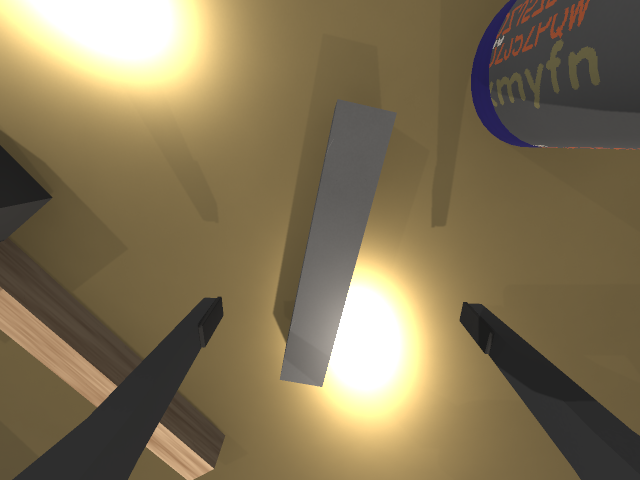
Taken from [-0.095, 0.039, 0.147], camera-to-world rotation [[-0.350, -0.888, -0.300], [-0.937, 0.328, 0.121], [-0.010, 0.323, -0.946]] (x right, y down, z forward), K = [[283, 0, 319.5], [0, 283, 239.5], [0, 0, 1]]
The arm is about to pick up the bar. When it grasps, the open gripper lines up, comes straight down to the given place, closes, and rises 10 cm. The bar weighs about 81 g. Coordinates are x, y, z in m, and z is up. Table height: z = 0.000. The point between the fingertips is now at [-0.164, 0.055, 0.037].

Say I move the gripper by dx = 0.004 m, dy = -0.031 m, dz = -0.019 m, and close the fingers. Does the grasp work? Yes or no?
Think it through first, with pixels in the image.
Open fingertips: [288, 259] and [503, 264]
Their height above the table: 0.018 m
Way in: clear.
The fingers overlap it by 0.011 m from their tips.
Width at the pads: 0.022 m
Once gripped, the pads press on it head-on.
Weight: about 81 g
Center of mass: [328, 256], 0.001 m horizontally from the middle of where it's gripped
The pads can hold that.
Answer: Yes

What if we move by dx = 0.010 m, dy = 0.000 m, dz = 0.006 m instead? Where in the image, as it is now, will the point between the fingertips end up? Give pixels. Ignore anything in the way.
[334, 296]

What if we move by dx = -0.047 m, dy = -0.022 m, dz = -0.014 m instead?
[408, 353]

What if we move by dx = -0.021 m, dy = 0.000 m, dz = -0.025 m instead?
[351, 314]
